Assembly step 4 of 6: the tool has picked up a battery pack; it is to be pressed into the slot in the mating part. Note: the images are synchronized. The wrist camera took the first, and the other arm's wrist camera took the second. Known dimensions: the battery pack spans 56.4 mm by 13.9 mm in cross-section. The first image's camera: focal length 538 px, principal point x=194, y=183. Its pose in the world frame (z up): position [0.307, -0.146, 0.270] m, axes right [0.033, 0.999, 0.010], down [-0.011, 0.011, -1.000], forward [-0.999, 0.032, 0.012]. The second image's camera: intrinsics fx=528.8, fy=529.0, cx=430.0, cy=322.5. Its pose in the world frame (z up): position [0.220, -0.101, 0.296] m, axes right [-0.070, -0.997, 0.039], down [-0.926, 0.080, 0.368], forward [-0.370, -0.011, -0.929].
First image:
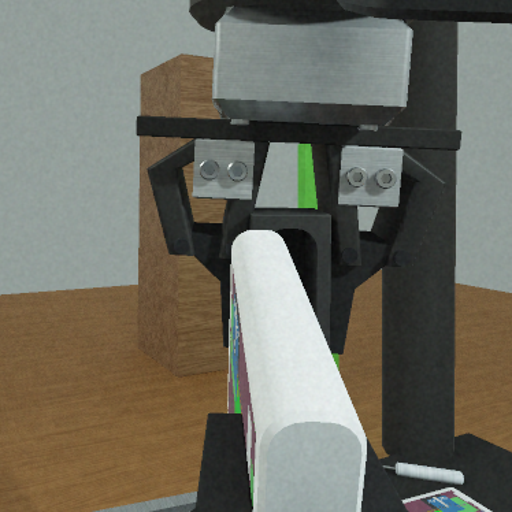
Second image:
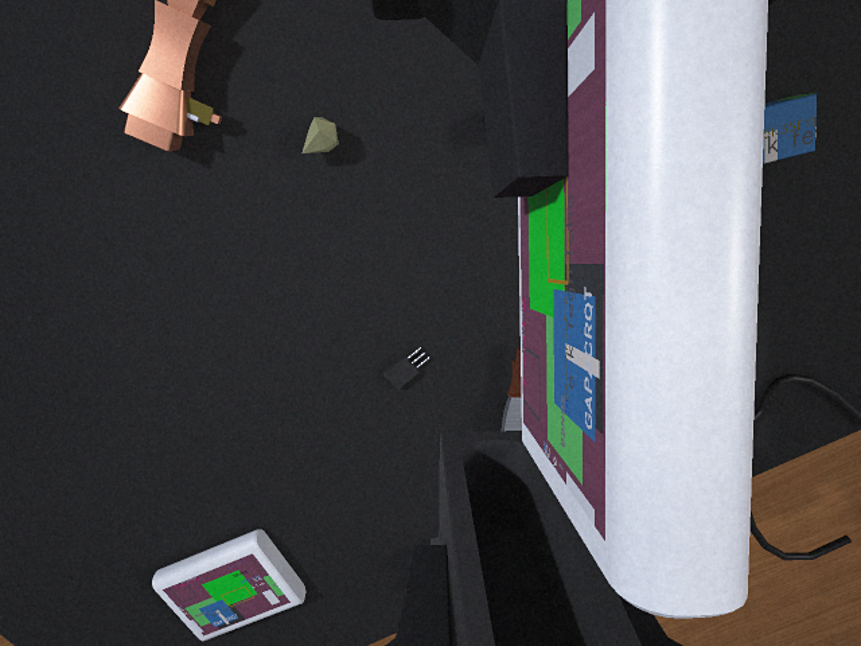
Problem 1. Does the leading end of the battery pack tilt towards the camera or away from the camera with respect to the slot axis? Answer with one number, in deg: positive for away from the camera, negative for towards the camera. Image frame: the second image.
-12

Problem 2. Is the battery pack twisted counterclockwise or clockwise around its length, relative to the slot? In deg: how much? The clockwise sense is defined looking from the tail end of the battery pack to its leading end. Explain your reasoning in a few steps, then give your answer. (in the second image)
Across its leading end, its midline runs from x=559, y=497 to x=639, y=494
Matched to the slot, that would run from x=559, y=498 to x=639, y=493
So it's rolled about 0°
Answer: 0°

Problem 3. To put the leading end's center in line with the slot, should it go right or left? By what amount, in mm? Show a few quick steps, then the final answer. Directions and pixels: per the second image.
Leading end at x=599, y=496, slot at x=522, y=536
Gap along the axis ≈ 9.6 mm
Pushed straight in, it lands at x=592, y=547
Its miss has a component of 71.8 px right
Scale that way ≈ 6.63 px/mm
Offset = 71.8 / 6.63 = 10.8 mm
Answer: 10.8 mm left

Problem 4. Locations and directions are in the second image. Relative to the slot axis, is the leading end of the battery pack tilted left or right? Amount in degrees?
6° right

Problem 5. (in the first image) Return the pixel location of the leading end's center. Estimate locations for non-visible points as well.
x=255, y=329

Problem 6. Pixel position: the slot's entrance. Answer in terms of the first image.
x=290, y=329

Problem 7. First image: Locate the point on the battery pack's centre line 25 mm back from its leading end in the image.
x=266, y=387

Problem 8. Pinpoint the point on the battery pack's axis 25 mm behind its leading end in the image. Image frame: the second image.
x=599, y=329

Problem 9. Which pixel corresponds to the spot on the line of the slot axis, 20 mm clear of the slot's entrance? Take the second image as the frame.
x=530, y=426

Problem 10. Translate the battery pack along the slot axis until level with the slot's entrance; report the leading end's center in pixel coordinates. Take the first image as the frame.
x=252, y=319
